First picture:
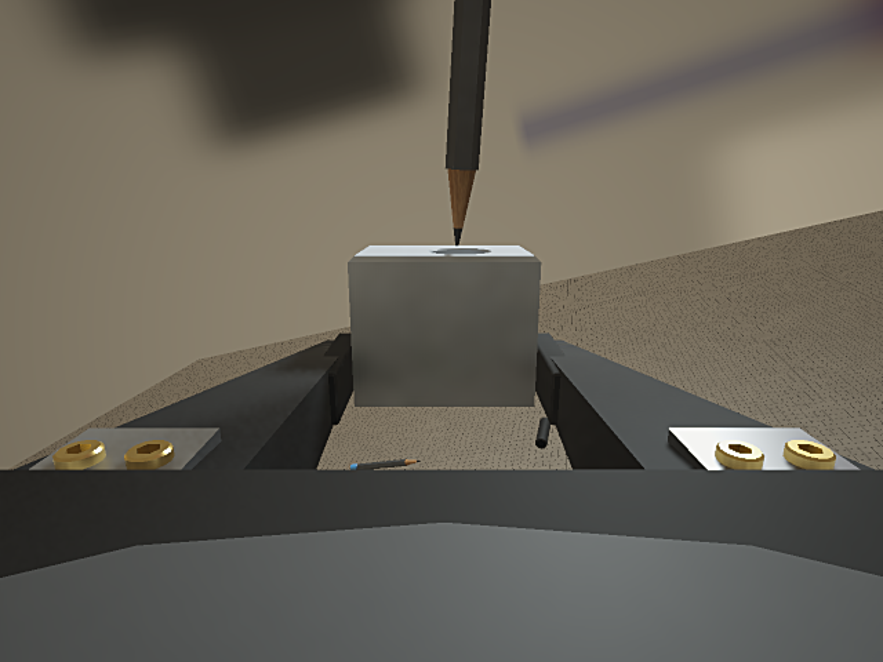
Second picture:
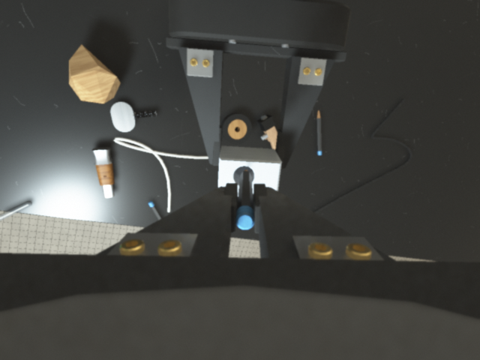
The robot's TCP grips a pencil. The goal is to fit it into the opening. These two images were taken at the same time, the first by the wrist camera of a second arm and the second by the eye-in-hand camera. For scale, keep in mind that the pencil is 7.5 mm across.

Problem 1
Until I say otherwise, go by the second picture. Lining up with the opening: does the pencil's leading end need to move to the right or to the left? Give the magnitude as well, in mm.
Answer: Left, 1.8 mm
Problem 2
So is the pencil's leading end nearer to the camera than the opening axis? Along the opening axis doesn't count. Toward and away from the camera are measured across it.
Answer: Yes
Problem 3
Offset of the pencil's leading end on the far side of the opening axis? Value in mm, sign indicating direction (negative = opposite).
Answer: -5.2
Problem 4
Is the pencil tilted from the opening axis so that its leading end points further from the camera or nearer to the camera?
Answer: Further
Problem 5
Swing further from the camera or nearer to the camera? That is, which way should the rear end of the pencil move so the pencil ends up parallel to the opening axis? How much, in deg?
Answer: Further, 6 deg
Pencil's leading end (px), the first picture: [456, 246]
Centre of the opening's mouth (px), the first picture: [459, 251]
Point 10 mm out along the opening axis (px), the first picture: [459, 209]
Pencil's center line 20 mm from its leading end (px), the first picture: [462, 156]
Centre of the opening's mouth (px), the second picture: [244, 176]
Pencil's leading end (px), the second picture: [245, 169]
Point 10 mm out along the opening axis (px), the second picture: [244, 181]
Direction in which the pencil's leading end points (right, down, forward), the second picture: [0.02, -0.26, 0.97]
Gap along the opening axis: 1.7 mm
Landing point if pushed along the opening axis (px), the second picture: [245, 168]
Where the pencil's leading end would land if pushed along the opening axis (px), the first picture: [456, 253]
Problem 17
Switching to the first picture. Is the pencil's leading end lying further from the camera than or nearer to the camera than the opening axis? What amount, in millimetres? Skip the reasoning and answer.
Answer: Nearer, 5.5 mm
